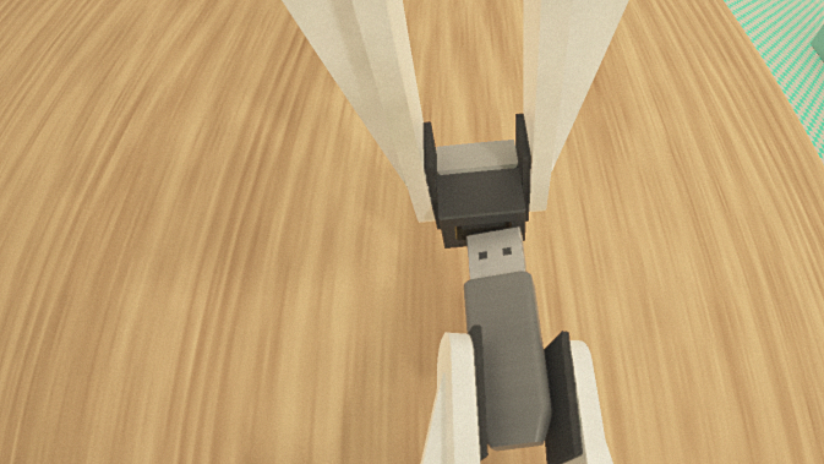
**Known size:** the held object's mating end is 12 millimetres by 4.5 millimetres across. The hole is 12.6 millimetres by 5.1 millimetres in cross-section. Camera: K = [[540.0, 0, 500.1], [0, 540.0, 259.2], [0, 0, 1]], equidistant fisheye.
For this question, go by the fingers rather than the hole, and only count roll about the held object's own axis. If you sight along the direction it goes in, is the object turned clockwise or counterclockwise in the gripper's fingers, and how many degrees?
Counterclockwise, 27.6 degrees
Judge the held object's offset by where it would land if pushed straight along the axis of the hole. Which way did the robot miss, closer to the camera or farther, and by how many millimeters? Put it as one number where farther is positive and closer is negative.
+1.4 mm
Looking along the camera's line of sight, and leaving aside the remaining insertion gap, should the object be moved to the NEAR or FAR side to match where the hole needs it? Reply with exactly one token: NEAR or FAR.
NEAR
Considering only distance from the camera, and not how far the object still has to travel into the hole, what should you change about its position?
Move it closer to the camera
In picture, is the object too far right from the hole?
Yes
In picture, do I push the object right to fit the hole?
No
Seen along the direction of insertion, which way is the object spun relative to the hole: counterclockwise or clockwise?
It's spun counterclockwise.
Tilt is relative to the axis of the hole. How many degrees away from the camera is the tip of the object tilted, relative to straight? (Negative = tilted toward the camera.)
-7.2°
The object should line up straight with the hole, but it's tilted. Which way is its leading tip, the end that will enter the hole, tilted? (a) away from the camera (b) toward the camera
b
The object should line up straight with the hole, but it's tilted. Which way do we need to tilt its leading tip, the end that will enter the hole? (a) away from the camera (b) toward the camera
a
